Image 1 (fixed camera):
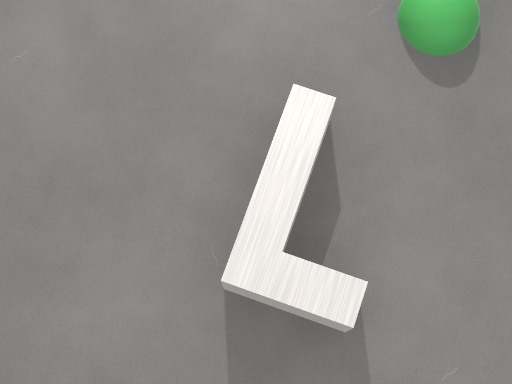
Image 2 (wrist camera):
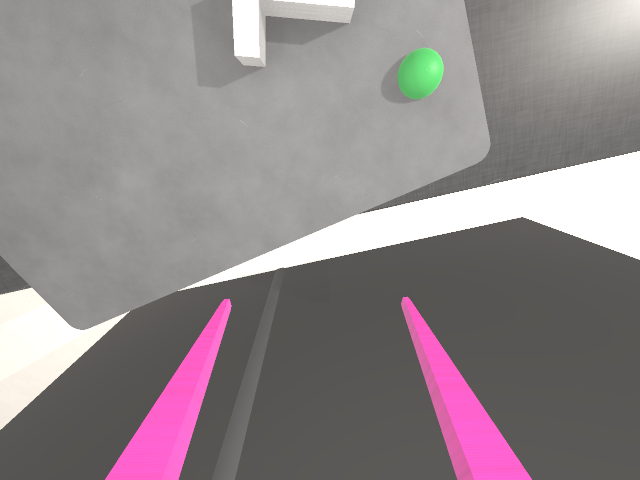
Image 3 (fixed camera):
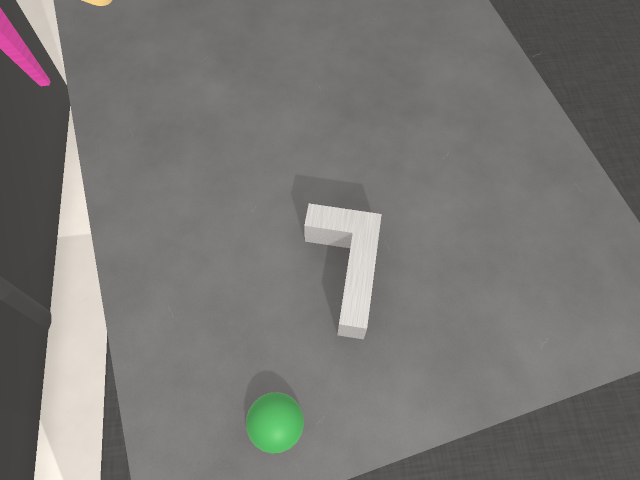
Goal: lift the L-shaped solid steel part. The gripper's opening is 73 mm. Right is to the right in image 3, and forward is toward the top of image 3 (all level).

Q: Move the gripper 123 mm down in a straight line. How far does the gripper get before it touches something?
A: All the way
